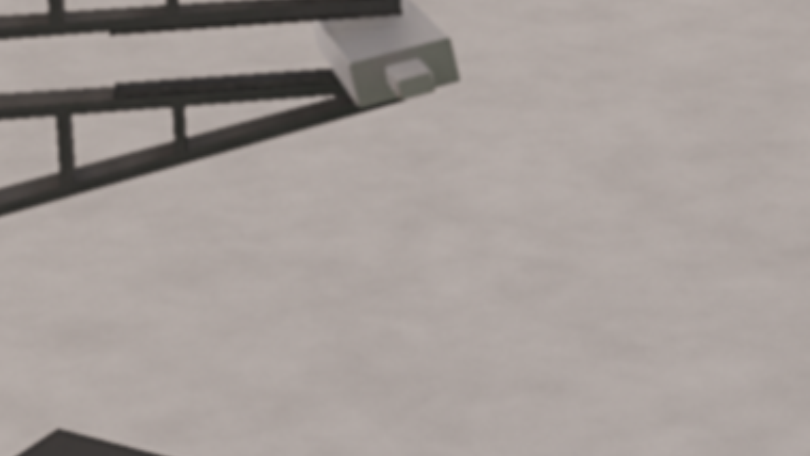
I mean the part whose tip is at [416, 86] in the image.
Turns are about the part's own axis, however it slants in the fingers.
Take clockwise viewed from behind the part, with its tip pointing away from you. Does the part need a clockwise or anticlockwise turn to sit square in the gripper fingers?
Anticlockwise
